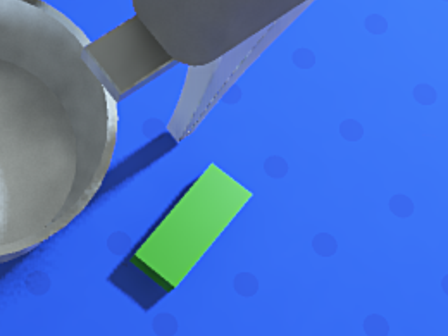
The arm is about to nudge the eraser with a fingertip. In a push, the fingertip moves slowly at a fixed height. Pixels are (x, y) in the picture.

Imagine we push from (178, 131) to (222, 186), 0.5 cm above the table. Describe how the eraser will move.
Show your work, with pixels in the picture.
In the picture, it goes mostly down.
The center of mass is at (190, 227).
The push's line passes right of the center of mass.
Pushing down, right of the center of mass, turns it clockwise.
Answer: It slides, and turns clockwise by about 20° (seen from above).
